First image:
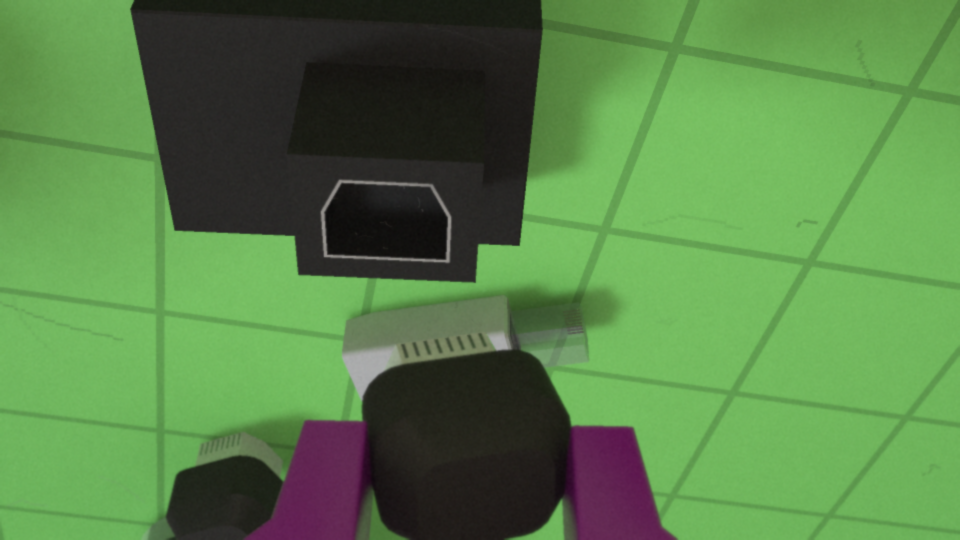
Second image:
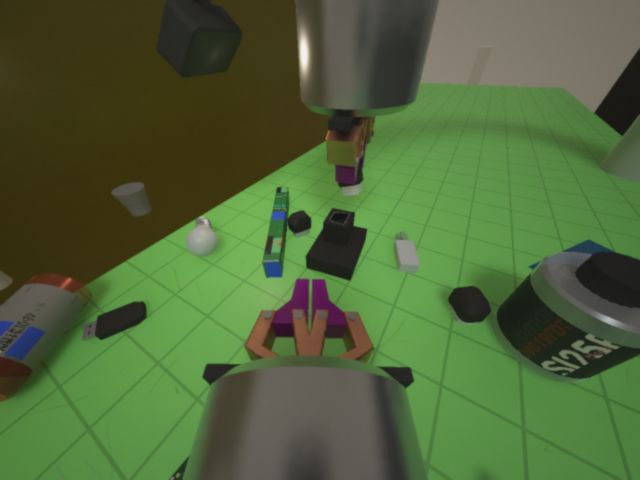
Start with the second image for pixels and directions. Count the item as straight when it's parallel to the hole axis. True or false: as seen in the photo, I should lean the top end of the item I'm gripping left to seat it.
False

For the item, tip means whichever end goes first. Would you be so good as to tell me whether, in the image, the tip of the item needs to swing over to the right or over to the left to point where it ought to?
It needs to swing 13° over to the left.

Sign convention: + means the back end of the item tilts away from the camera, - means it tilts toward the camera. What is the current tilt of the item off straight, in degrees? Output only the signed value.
+17

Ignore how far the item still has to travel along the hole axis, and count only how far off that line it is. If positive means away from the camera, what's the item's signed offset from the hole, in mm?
+7 mm

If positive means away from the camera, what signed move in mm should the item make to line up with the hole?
-7 mm

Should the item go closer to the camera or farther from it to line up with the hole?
Closer

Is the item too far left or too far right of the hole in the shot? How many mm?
Right, 10 mm

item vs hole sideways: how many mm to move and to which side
10 mm, left

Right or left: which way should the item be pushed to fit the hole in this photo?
It should be pushed to the left.
